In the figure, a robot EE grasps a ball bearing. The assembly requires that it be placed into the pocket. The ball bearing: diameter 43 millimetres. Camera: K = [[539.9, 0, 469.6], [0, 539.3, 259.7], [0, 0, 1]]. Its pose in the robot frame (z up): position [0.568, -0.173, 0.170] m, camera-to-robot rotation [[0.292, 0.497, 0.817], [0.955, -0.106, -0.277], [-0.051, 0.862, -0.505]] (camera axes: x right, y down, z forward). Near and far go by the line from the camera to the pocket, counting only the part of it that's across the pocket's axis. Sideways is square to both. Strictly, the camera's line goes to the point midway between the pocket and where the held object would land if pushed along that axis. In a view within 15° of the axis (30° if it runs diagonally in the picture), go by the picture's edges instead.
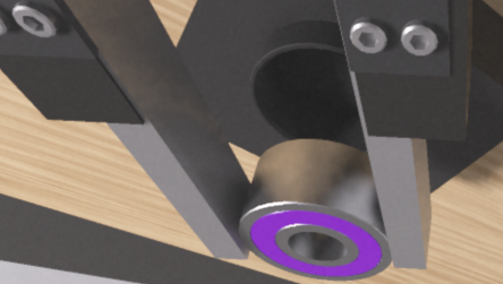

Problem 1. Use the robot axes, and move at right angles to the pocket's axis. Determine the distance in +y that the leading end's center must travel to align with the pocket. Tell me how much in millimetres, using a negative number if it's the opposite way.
-1.5
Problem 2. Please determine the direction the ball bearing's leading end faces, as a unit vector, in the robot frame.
[-0.02, 0.01, -1.00]
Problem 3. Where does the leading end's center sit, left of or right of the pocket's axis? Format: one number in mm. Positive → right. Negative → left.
5.9
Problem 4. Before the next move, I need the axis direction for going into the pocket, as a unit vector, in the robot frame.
[0.00, 0.00, -1.00]
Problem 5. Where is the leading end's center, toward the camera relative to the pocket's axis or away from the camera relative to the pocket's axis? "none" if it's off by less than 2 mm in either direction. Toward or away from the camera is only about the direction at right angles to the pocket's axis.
away
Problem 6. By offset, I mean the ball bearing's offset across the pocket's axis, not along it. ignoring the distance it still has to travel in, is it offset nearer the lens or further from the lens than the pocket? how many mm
further from the lens, 5.1 mm
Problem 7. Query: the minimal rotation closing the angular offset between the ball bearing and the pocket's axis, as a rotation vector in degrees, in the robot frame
[0, -1, 0]
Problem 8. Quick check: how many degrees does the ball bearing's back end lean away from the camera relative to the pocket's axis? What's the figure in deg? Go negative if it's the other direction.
1
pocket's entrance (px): (329, 108)
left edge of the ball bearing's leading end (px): (256, 168)
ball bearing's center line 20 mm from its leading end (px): (318, 244)
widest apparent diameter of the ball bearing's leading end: 148 px
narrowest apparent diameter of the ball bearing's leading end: 81 px
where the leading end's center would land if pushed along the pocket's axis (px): (345, 124)
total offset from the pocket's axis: 7.8 mm
